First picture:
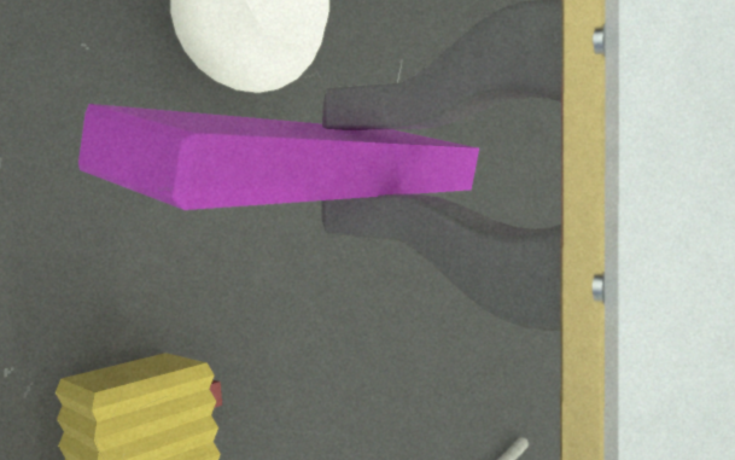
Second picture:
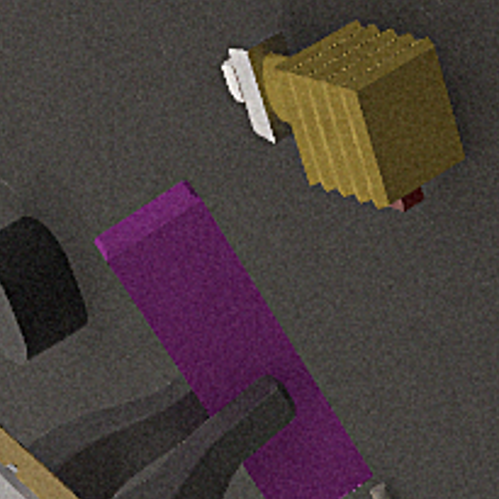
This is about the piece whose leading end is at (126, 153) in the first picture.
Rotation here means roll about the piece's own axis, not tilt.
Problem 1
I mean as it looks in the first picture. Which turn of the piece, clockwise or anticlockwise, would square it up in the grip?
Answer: Anticlockwise
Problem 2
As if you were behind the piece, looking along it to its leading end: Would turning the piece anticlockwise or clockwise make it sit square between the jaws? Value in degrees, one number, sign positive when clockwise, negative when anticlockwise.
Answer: 11
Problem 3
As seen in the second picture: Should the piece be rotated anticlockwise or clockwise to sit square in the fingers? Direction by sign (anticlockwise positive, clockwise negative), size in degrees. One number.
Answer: 11
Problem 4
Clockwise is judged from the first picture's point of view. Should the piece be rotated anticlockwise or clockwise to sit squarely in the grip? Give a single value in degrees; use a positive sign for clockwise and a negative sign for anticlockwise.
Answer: -11
